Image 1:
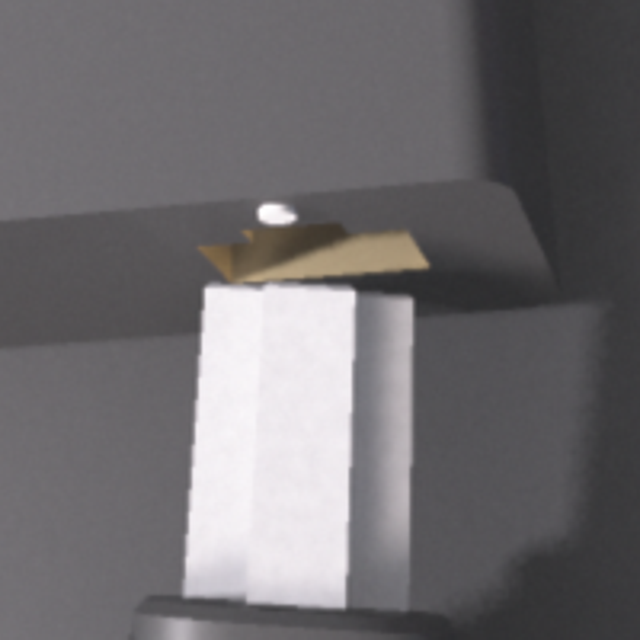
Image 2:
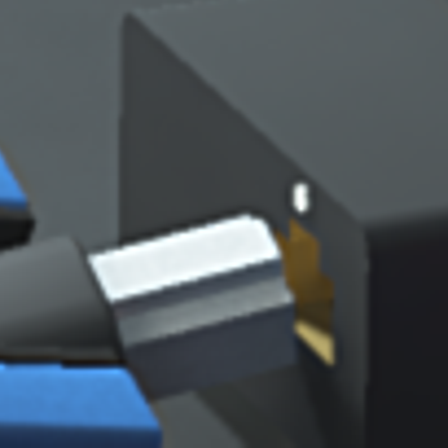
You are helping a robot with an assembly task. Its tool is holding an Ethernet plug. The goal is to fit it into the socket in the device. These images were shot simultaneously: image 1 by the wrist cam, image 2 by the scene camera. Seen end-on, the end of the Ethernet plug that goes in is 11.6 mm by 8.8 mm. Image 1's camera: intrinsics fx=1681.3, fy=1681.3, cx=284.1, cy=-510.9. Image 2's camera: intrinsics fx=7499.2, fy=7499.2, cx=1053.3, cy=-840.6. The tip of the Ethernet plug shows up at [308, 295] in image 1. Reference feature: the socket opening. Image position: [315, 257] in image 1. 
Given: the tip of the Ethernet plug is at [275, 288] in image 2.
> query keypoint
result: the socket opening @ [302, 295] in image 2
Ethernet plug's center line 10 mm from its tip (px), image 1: [300, 496]
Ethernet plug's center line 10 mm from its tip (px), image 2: [159, 319]
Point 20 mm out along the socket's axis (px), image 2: [74, 334]
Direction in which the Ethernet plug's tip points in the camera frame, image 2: [0.92, -0.20, 0.34]
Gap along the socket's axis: 0.24 cm
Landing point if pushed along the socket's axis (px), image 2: [302, 283]
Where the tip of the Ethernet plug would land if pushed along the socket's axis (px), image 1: [308, 252]
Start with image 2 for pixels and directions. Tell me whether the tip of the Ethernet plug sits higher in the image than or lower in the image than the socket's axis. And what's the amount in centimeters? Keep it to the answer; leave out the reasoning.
Higher, 0.10 cm
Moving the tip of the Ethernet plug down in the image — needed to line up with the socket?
Yes
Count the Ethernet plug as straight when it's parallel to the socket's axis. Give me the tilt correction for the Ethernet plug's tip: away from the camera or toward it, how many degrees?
Away from the camera, 8.6°
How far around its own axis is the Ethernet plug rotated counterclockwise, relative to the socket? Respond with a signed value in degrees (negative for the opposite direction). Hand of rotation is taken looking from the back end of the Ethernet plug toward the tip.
-14.7
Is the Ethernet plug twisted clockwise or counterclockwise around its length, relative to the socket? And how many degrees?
Clockwise, 14.7°
